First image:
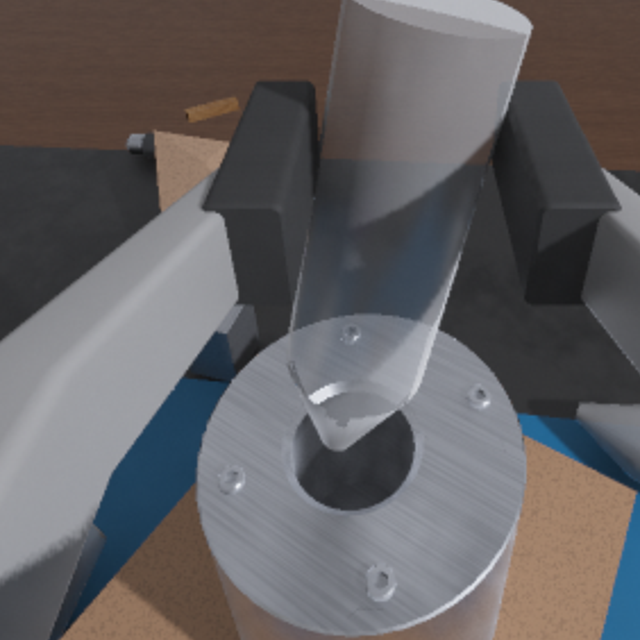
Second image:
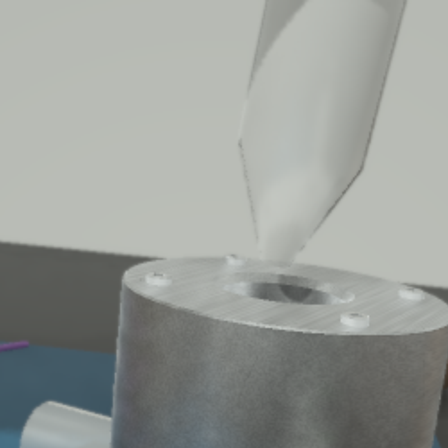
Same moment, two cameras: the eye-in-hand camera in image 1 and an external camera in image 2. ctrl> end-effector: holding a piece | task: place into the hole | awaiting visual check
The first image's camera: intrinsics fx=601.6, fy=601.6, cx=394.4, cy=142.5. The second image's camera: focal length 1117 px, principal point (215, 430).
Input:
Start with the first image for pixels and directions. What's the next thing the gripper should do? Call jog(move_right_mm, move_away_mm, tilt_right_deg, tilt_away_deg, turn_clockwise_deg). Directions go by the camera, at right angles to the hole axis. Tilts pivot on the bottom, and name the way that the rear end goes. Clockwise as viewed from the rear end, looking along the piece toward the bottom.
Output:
jog(3.6, 1.6, -12, -3, 0)
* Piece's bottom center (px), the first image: (337, 436)
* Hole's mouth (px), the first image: (353, 441)
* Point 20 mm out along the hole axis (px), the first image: (349, 387)
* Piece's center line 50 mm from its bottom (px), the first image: (376, 266)
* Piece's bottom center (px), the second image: (275, 261)
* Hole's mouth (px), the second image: (283, 287)
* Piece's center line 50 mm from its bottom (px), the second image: (326, 42)
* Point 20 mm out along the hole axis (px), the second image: (294, 200)
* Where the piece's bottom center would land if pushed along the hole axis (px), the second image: (272, 283)
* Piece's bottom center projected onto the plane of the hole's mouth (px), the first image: (338, 449)
